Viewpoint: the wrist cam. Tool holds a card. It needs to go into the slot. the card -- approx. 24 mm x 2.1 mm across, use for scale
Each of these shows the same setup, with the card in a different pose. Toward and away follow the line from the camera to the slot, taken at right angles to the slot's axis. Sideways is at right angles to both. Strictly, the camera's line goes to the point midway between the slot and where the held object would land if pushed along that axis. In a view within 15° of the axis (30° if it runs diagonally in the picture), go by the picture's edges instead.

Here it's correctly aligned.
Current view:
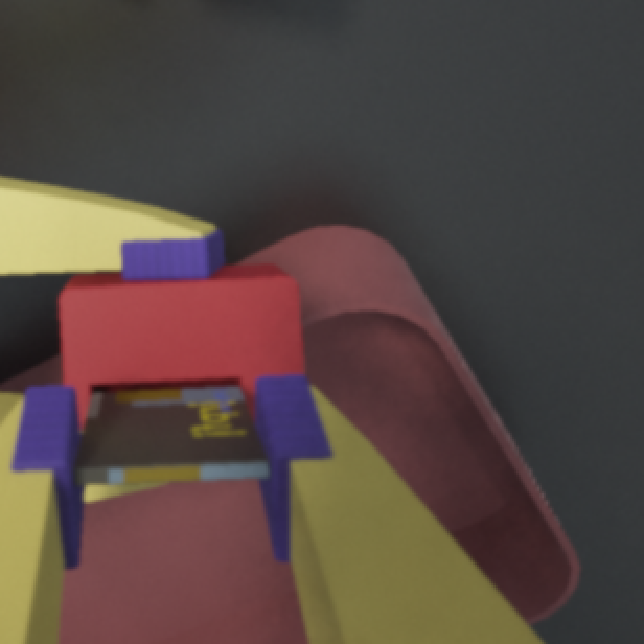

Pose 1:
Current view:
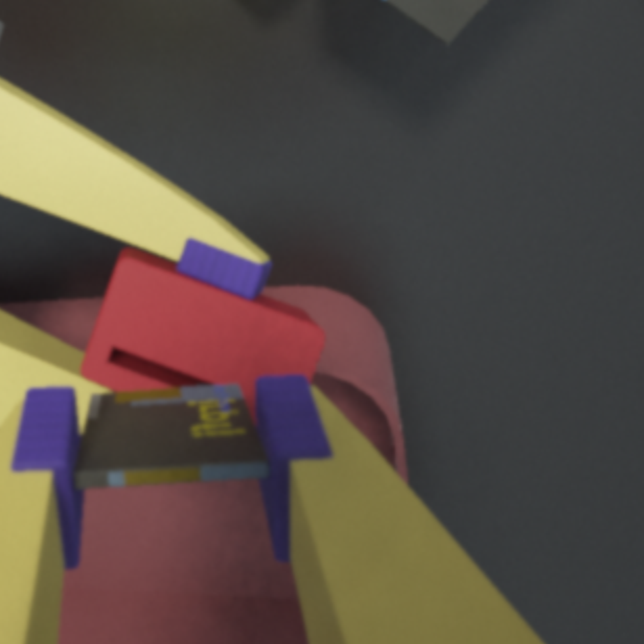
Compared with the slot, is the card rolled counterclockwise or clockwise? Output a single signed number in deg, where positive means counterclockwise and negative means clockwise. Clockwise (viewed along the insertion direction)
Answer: 24.3
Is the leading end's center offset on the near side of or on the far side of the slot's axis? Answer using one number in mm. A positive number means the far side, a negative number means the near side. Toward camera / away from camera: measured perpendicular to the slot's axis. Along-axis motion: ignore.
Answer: -1.9
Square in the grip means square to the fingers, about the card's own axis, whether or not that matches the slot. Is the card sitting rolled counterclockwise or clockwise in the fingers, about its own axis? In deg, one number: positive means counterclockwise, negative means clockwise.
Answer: 1.1
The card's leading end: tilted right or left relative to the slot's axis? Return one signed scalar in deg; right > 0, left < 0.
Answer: -0.5

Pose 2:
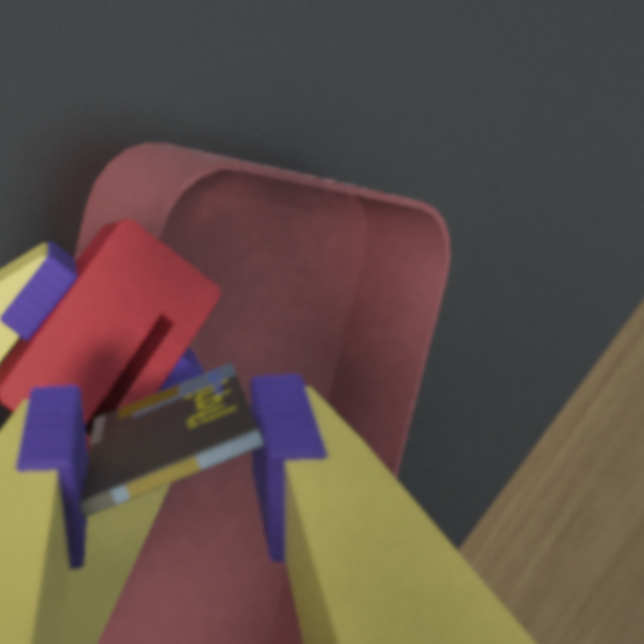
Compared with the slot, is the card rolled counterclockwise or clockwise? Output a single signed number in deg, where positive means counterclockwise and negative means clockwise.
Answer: -29.3
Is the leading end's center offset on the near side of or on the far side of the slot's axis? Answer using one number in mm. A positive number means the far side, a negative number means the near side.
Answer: 2.6
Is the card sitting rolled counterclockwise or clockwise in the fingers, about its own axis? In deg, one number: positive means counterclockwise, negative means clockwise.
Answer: 19.6
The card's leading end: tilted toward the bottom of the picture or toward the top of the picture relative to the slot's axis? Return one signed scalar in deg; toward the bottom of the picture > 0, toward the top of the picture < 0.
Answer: -14.2
